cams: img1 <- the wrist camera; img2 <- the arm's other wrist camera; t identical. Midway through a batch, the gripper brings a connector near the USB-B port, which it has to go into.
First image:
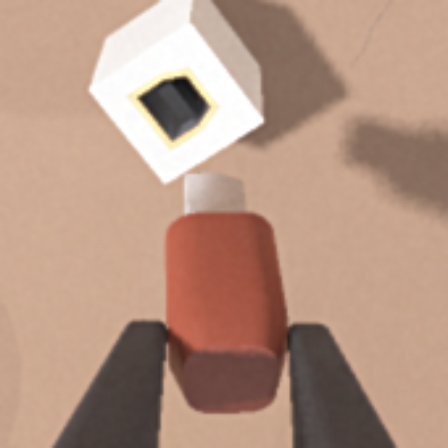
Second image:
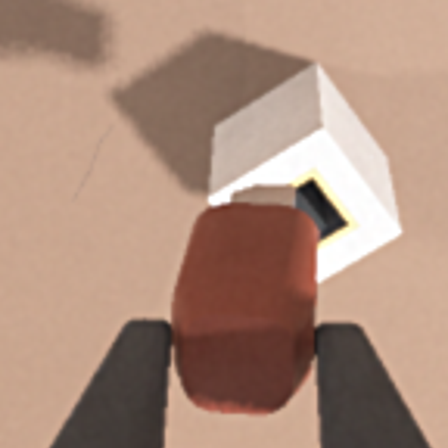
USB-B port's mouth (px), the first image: (176,105)
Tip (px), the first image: (214,197)
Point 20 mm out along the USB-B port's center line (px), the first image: (168,171)
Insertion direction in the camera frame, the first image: [-0.04, -0.40, 0.91]
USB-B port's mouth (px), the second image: (305,216)
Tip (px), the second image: (262,215)
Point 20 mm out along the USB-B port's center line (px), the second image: (311,305)
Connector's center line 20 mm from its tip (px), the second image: (249,295)
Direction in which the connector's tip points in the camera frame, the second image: [0.03, -0.29, 0.96]
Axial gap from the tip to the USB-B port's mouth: 12.8 mm
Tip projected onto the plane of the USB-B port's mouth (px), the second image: (262,162)
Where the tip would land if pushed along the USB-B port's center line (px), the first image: (215,154)
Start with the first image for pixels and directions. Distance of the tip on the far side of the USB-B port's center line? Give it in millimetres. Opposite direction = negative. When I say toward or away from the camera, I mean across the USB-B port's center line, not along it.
7.0
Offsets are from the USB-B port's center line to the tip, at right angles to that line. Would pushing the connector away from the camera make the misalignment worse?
Yes
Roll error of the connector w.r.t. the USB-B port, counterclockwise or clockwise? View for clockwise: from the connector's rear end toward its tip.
Clockwise
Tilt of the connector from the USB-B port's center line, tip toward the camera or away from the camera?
Toward
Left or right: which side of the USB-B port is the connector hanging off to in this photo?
right
